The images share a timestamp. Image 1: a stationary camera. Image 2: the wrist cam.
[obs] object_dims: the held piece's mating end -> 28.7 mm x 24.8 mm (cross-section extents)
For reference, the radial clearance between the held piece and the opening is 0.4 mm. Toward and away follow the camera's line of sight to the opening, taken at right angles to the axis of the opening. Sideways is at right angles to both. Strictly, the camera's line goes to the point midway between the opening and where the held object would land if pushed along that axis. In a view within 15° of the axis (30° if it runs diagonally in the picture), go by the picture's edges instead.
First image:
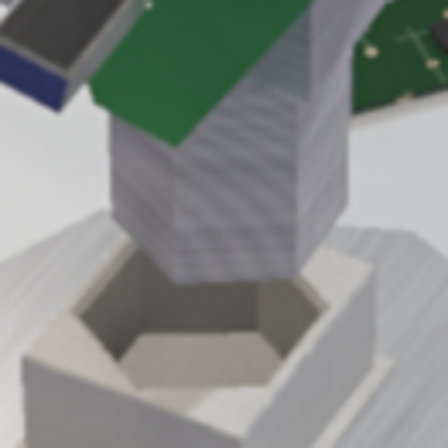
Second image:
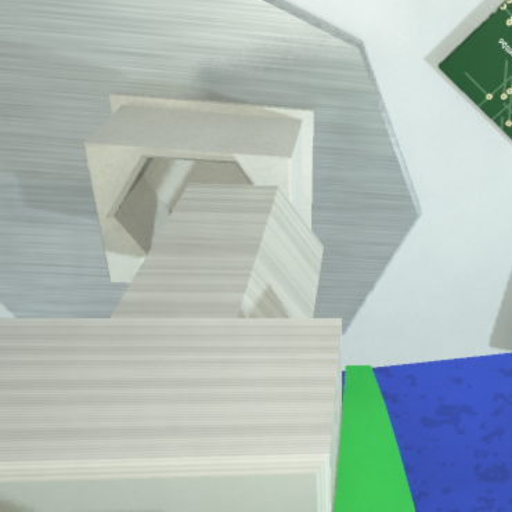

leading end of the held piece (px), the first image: (229, 211)
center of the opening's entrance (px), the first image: (200, 309)
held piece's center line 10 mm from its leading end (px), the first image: (229, 148)
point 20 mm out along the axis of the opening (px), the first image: (198, 184)
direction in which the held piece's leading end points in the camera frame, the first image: [0.02, 0.65, 0.76]
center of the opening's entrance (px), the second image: (195, 223)
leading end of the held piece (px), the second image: (240, 245)
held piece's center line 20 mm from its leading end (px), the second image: (211, 327)
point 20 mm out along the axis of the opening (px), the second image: (159, 295)
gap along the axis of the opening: 8 mm
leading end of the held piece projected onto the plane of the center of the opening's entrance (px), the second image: (249, 221)
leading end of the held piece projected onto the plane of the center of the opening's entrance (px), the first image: (229, 258)
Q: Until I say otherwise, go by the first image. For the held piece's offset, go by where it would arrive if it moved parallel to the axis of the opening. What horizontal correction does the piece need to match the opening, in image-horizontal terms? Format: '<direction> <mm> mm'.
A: left 4 mm
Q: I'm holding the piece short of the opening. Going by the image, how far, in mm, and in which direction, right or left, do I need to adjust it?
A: 4 mm, left
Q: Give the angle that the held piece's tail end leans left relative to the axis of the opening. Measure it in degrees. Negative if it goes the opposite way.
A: 0.0
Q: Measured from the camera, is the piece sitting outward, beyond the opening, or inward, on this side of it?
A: Outward
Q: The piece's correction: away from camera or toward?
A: Toward the camera.
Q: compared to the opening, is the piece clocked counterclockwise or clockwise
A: counterclockwise
